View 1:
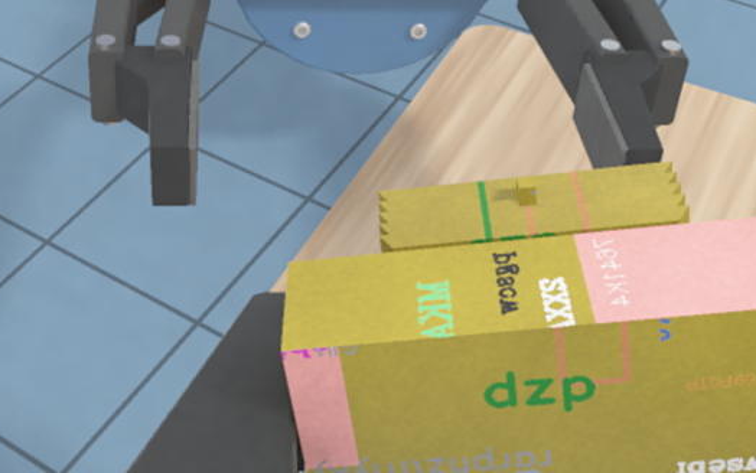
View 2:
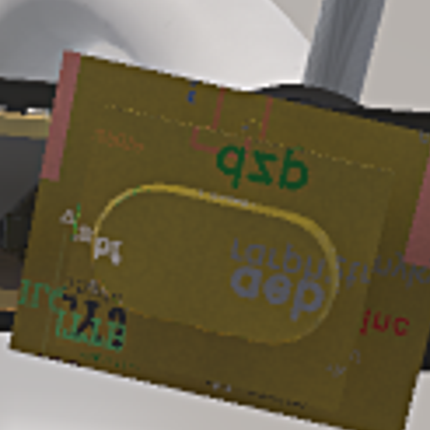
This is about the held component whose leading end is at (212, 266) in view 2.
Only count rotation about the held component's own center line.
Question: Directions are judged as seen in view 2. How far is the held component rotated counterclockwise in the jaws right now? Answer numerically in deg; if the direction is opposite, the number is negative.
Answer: -8
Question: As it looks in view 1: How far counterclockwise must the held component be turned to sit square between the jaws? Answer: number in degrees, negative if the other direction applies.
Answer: -8
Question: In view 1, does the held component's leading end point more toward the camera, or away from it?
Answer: Away
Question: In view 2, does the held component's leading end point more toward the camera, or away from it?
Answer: Toward
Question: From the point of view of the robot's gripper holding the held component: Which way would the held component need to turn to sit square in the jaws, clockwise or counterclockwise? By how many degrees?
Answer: Clockwise, 8°
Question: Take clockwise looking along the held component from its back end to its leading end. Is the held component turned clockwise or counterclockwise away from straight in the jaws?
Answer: Counterclockwise
